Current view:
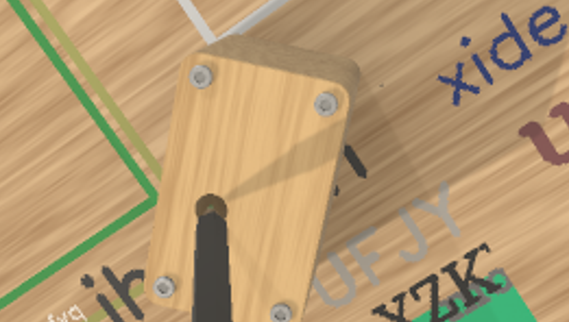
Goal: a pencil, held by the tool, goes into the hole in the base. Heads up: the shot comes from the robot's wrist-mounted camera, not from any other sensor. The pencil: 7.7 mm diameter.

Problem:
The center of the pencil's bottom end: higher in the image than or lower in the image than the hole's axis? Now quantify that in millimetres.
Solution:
higher, 0.8 mm

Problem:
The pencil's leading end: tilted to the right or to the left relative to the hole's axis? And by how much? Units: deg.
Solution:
left, 10.5°

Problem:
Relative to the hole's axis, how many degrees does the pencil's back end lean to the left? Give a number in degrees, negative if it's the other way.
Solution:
-10.5

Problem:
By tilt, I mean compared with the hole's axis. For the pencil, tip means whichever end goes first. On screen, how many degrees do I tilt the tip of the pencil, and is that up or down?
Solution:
2.2°, down

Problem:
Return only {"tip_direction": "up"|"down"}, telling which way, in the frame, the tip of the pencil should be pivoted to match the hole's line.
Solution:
{"tip_direction": "down"}

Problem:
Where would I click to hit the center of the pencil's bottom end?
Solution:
(210, 207)

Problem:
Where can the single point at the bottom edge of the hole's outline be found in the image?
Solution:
(211, 226)

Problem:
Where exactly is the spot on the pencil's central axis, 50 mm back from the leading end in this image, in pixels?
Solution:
(211, 276)

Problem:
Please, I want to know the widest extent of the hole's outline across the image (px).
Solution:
33 px

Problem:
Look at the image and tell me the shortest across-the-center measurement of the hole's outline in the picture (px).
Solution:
31 px

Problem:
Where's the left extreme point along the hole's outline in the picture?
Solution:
(194, 209)

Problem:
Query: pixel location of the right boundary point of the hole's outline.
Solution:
(227, 210)

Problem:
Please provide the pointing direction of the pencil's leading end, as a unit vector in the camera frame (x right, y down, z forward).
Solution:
[-0.08, -0.34, 0.94]

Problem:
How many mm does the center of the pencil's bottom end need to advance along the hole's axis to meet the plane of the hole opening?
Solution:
0.2 mm
